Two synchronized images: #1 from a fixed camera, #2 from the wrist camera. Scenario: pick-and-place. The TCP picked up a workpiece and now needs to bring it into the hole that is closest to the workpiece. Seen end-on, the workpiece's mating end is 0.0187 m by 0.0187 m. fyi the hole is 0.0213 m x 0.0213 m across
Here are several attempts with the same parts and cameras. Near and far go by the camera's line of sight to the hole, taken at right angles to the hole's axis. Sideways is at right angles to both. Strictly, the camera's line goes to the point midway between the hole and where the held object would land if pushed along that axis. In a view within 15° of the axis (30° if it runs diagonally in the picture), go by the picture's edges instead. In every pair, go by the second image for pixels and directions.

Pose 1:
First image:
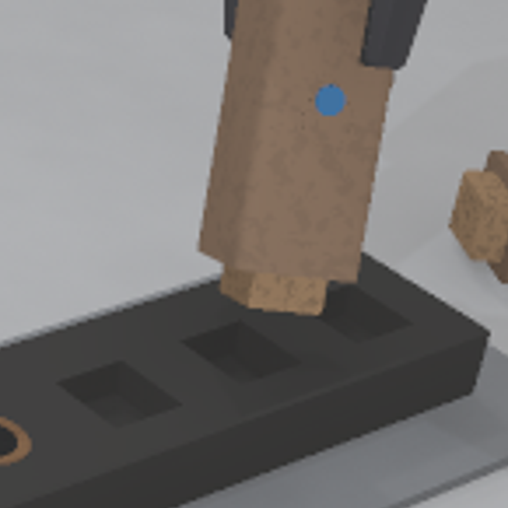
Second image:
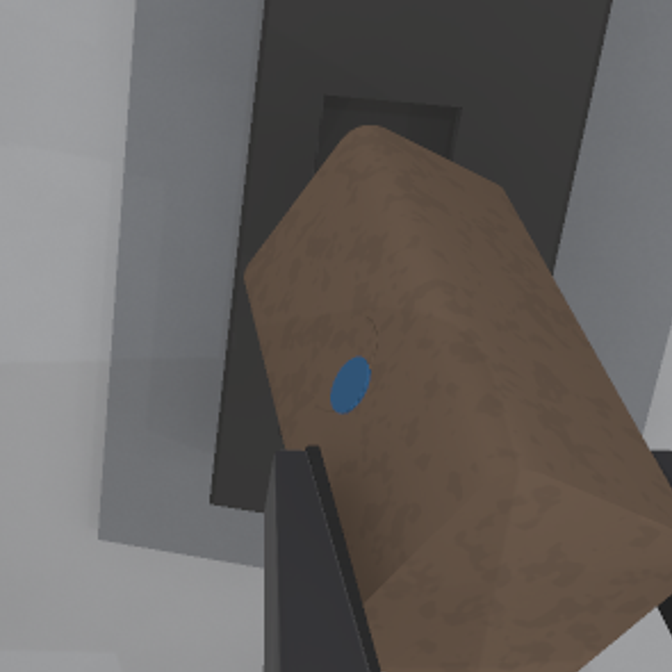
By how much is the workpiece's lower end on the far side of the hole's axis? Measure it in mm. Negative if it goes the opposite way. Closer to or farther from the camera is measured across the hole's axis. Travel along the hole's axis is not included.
2.6
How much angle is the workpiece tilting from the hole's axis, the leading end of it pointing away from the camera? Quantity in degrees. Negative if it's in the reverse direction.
-15
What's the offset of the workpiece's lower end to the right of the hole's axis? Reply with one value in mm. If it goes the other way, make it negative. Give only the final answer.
-2.9
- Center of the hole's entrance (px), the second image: [381, 166]
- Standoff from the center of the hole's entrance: 14.4 mm

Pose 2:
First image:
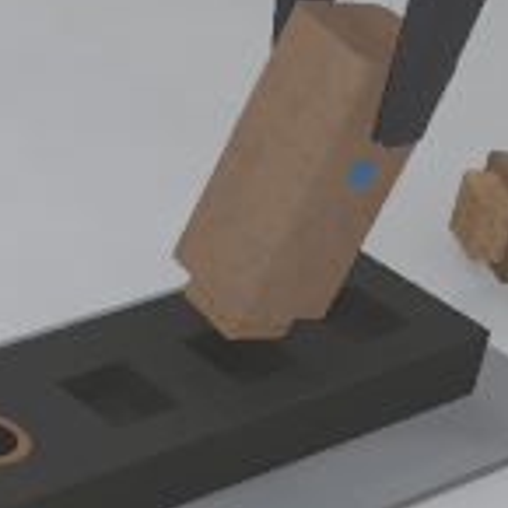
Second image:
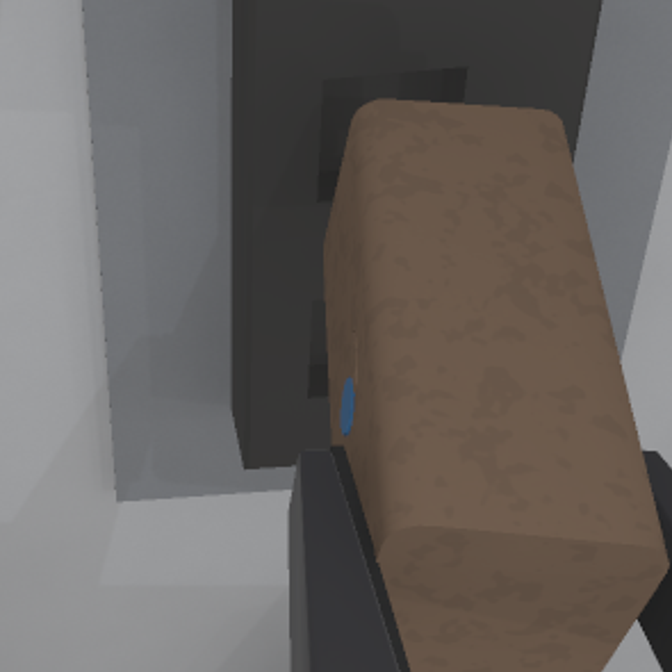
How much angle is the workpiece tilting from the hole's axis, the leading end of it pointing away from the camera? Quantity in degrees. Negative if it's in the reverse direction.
-5
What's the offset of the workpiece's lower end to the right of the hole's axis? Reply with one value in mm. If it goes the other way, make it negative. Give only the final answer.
4.2
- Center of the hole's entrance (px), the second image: [389, 136]
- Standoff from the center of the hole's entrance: 8.4 mm

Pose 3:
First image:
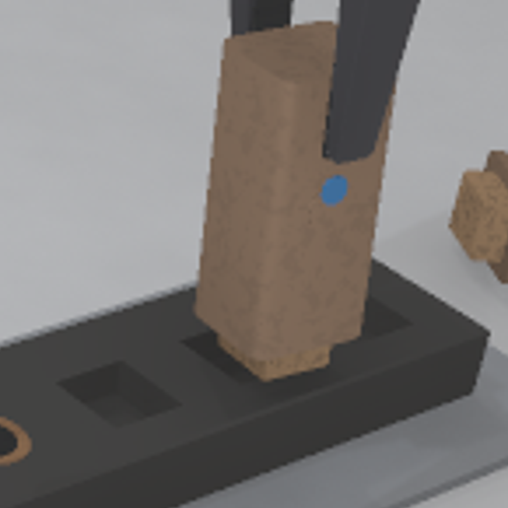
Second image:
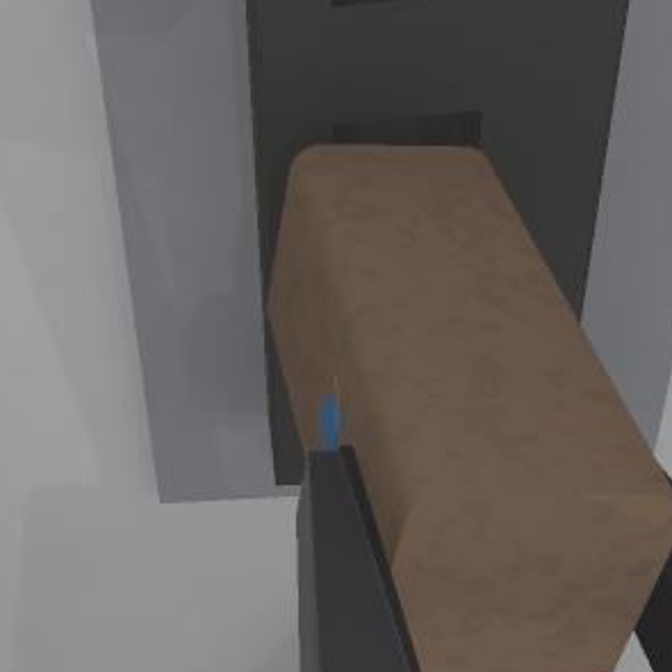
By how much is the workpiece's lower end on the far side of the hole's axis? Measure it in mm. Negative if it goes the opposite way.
2.0
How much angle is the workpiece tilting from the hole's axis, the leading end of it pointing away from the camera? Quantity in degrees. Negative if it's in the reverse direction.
2
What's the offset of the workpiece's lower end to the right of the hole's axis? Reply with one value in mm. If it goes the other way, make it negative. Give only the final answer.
-7.3
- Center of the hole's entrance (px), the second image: [404, 178]
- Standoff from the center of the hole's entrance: 1.8 mm

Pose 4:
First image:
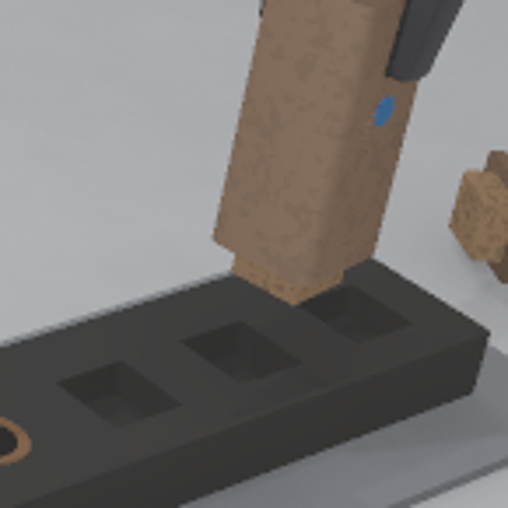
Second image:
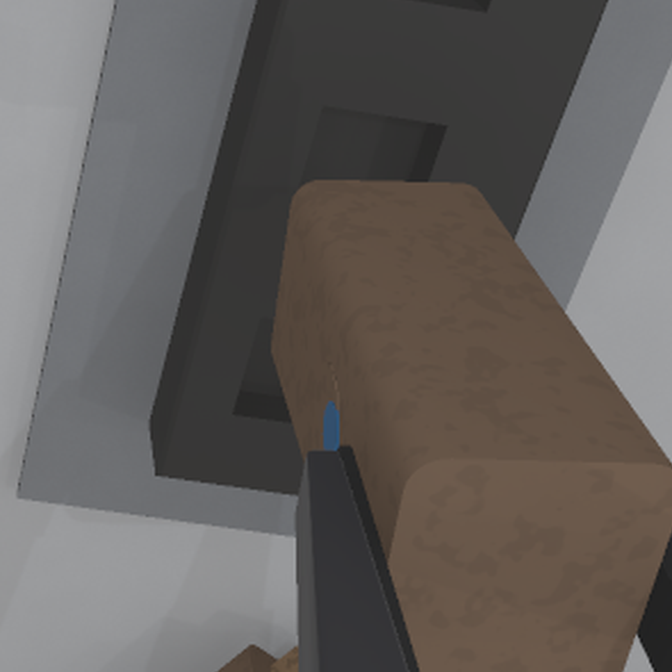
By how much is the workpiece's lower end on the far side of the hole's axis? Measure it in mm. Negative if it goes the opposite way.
0.8
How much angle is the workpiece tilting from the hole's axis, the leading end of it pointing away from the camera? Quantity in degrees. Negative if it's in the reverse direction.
0
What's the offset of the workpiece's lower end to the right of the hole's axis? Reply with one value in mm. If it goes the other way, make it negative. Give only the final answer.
-6.2
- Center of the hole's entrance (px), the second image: [366, 174]
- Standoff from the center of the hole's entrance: 21.7 mm

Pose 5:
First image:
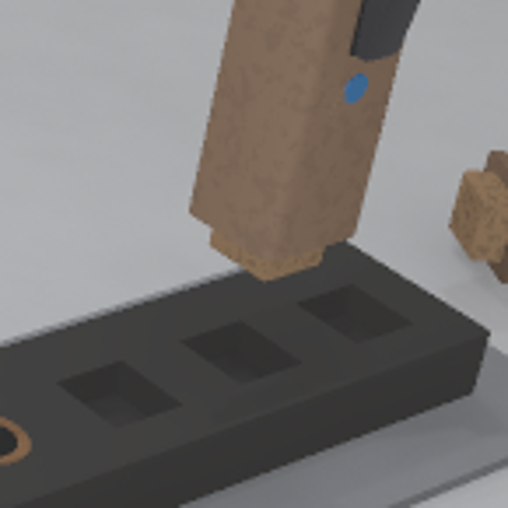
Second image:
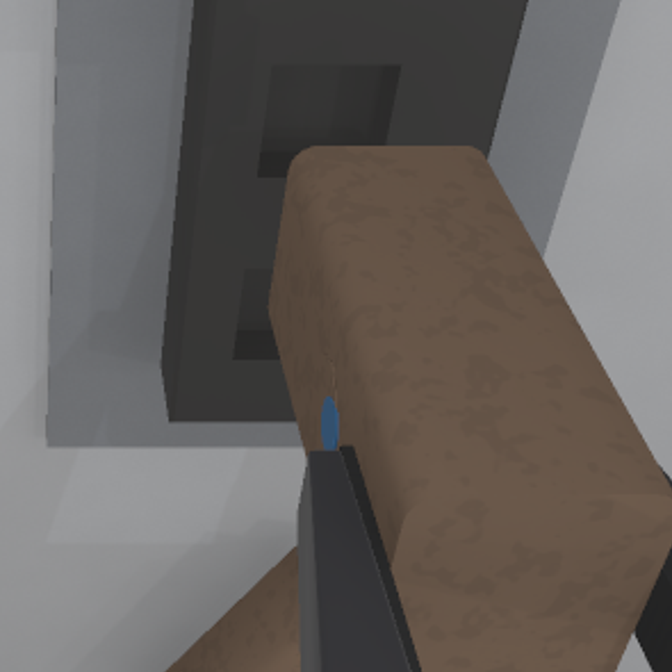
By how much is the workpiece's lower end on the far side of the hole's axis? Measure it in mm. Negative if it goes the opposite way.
0.0
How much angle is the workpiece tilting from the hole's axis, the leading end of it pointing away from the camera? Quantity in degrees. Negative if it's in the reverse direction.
0
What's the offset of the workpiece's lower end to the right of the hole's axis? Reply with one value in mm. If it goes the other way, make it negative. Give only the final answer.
0.0
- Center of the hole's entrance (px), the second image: [327, 123]
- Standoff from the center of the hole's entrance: 26.9 mm

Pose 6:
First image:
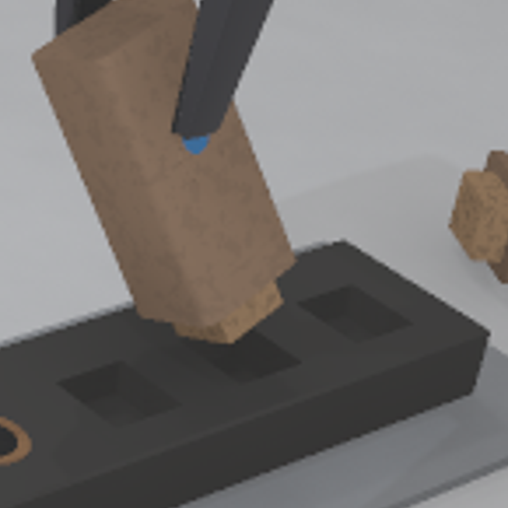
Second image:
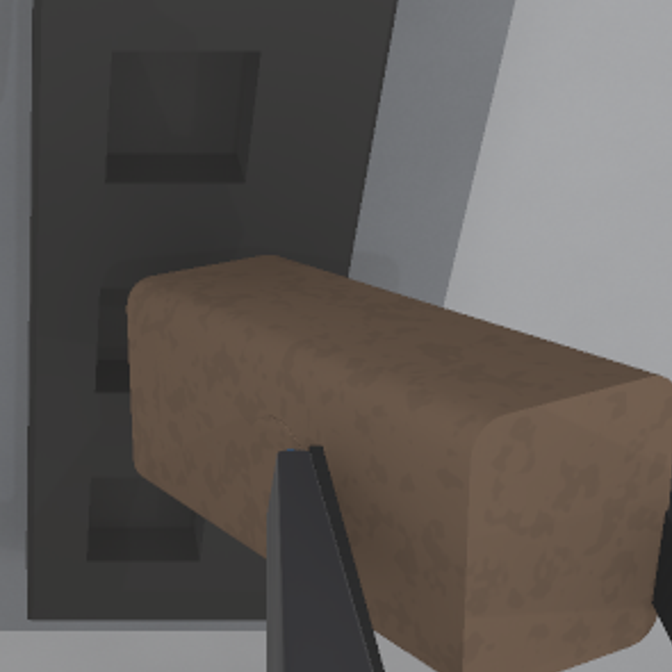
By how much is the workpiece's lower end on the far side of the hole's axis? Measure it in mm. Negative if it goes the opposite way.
-4.2
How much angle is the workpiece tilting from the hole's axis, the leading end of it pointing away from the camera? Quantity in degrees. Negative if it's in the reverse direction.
15
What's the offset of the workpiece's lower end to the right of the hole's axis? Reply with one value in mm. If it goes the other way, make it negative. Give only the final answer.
2.6
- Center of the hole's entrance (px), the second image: [161, 341]
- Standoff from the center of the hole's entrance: 9.3 mm
